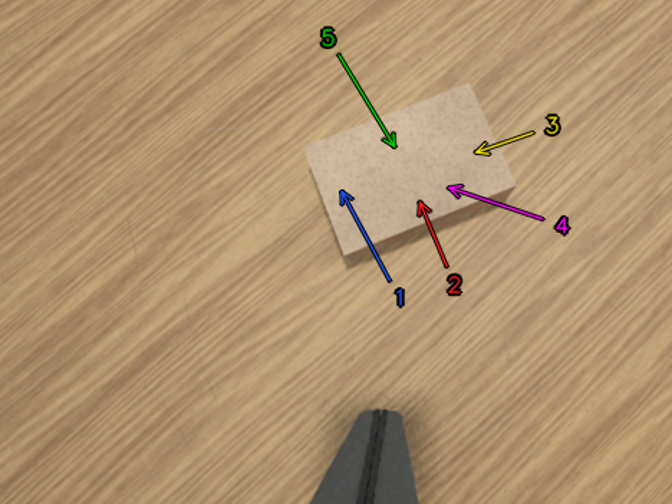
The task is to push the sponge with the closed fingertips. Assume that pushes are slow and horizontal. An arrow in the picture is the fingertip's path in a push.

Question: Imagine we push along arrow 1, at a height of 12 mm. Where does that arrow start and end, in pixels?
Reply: From (389, 280) to (341, 191)

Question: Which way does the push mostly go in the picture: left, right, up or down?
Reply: up

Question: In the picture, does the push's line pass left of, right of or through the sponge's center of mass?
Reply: Left of it

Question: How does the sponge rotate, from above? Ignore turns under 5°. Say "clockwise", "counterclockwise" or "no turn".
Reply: clockwise
